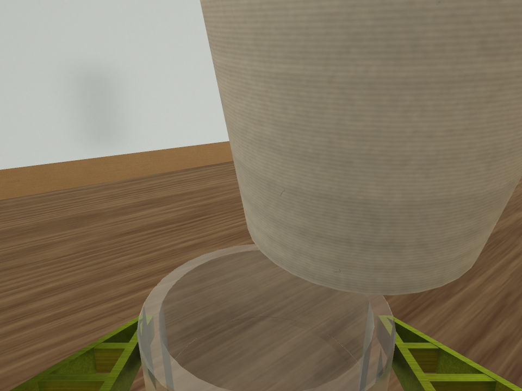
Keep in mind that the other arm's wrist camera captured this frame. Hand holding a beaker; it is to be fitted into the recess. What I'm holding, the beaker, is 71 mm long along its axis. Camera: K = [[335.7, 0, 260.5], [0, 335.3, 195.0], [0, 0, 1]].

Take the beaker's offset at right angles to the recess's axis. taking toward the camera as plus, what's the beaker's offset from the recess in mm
+2.7 mm
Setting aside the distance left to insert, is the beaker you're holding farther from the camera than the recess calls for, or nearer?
Nearer
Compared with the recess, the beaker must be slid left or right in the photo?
Left
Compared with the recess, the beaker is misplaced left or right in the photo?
Right
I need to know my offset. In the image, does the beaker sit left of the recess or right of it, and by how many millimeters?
Right of it, 18.7 mm
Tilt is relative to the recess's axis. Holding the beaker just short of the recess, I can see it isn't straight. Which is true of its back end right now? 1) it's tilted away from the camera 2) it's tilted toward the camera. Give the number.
2
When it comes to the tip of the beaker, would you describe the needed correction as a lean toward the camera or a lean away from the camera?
Toward
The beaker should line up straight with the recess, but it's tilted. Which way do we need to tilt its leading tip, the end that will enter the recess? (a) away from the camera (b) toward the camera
b
